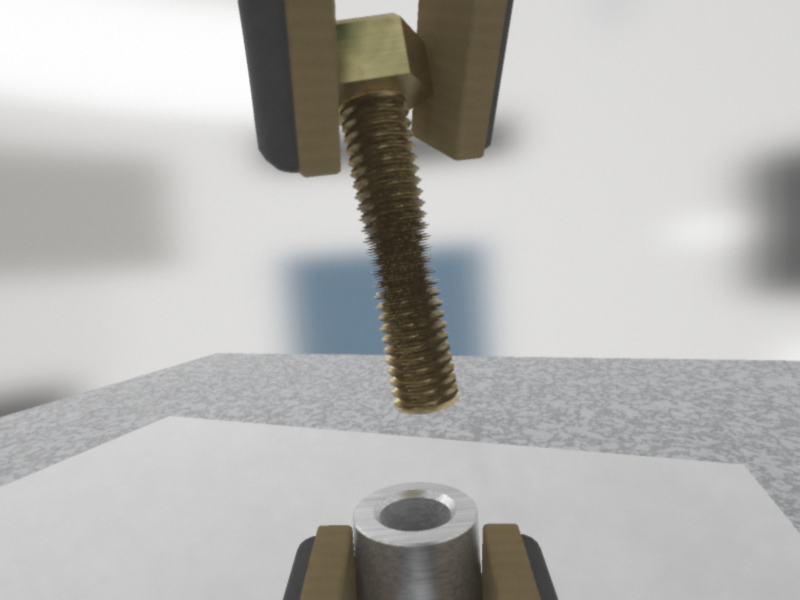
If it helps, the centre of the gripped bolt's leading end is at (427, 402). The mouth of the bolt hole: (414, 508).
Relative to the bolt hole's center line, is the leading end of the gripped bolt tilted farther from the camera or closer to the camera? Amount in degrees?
farther, 4°
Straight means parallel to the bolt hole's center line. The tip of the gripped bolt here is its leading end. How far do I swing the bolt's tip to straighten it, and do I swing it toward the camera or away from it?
4°, toward the camera
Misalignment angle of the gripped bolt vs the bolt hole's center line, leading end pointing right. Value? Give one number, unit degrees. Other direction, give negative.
7
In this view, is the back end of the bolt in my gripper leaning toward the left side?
Yes
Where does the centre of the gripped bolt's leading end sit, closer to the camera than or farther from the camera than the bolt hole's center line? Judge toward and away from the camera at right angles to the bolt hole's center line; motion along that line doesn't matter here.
closer
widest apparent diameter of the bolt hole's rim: 72 px
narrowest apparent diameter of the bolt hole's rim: 36 px
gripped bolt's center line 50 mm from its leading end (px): (388, 191)
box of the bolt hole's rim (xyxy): [379, 492, 450, 527]
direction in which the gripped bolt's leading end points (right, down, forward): [0.18, 0.98, 0.08]
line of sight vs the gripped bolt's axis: 72°
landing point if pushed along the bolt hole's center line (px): (433, 510)
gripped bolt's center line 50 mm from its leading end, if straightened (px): (415, 190)
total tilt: 8°
